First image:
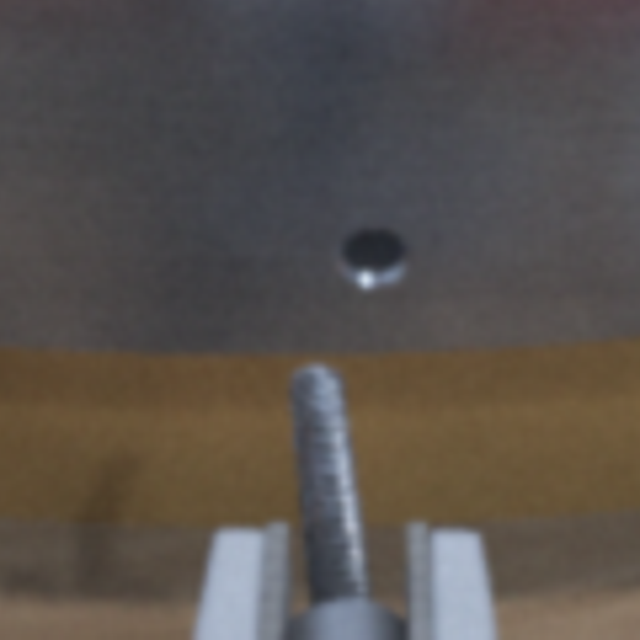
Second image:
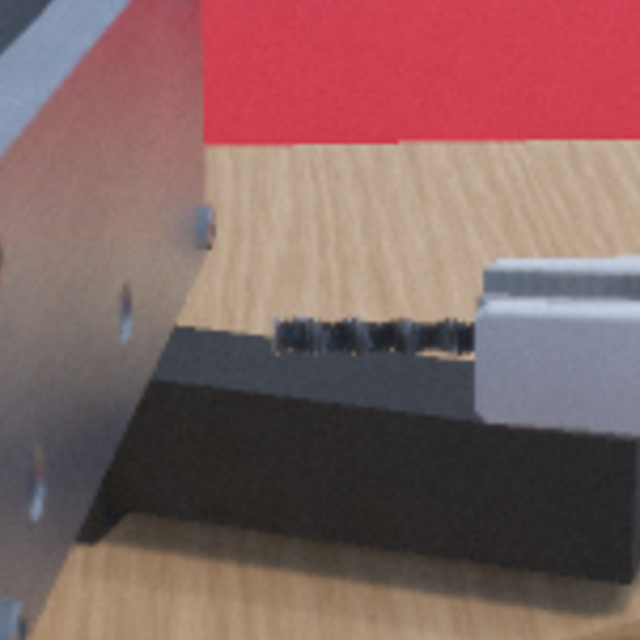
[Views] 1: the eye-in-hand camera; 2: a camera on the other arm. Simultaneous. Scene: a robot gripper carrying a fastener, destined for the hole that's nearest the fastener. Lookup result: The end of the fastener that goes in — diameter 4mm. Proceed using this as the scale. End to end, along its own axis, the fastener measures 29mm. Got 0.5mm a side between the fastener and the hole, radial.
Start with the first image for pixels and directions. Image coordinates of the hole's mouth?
(373, 256)
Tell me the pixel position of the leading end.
(316, 382)
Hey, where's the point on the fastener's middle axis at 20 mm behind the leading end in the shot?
(337, 577)
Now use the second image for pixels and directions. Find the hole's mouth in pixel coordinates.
(125, 313)
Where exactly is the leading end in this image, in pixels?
(274, 335)
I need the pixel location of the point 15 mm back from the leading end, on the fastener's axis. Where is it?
(433, 337)
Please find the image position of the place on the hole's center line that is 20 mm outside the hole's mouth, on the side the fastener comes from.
(331, 318)
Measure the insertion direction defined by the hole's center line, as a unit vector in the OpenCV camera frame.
[-1.00, -0.03, 0.04]
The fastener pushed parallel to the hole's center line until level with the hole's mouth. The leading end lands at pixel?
(117, 331)
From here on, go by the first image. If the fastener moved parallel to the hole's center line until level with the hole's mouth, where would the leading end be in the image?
(315, 259)
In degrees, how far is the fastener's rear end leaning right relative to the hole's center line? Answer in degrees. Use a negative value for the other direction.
4
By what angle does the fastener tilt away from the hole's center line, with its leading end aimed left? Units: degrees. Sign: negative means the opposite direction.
4
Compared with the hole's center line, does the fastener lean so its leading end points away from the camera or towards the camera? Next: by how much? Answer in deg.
0°
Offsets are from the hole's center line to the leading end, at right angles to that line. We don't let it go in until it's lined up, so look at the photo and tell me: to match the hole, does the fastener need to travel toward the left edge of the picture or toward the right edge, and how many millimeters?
Toward the right edge, 5 mm
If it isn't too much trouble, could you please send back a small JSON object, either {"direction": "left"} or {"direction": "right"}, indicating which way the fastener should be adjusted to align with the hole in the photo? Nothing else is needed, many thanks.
{"direction": "right"}
